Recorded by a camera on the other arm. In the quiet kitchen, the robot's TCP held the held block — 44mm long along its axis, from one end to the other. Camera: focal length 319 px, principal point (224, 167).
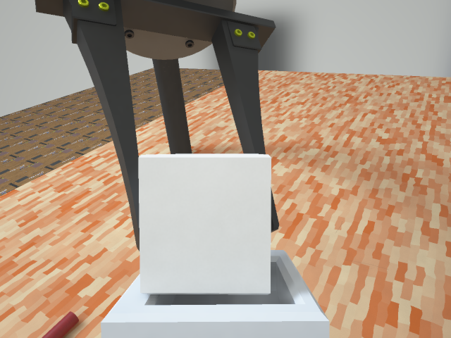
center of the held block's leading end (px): (209, 271)
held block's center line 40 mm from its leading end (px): (208, 165)
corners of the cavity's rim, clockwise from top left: (176, 258), (276, 257), (297, 301), (152, 302)
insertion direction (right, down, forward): [0.02, 1.00, 0.02]
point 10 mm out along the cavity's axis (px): (225, 249)
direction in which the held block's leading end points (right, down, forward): [0.00, 1.00, 0.05]
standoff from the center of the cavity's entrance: 1.2 mm
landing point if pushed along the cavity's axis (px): (209, 274)

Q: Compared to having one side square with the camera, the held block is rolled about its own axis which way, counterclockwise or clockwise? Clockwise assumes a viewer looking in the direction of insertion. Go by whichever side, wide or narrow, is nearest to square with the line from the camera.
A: clockwise

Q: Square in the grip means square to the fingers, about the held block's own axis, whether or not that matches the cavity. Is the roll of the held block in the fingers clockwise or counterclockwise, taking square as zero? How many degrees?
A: clockwise, 28°

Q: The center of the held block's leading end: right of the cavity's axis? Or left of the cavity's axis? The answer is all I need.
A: left

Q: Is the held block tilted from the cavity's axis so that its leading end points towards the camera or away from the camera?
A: away

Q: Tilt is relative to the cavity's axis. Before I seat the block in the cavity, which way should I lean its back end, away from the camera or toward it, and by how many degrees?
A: Away from the camera, by 2 degrees.
